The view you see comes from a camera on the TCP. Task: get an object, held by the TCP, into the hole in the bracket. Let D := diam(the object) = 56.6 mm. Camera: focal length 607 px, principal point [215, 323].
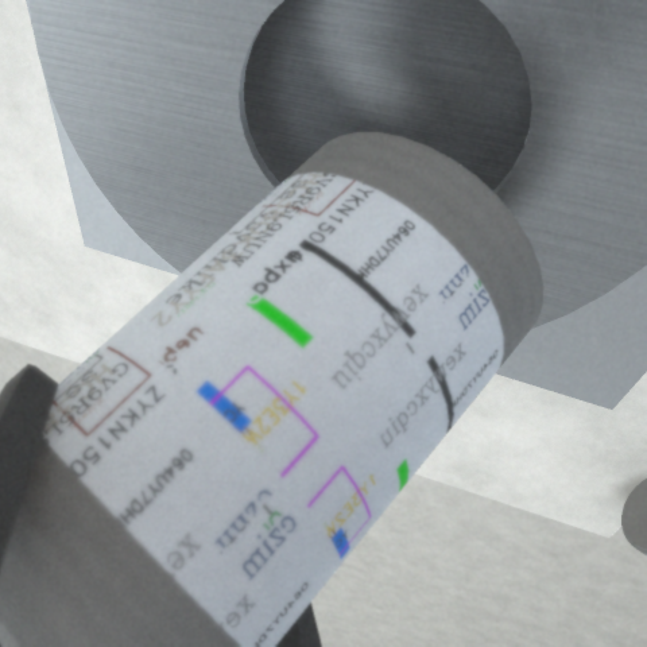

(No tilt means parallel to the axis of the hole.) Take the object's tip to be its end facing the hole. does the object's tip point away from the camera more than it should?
no
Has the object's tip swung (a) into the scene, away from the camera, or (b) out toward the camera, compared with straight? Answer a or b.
b
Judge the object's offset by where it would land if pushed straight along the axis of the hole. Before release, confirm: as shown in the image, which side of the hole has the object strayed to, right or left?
Right
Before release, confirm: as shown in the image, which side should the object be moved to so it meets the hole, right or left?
Left
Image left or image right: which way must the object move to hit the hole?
Image left
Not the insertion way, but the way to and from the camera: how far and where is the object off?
11.2 mm too far from the camera
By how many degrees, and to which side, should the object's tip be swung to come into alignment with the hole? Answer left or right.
19 degrees, left
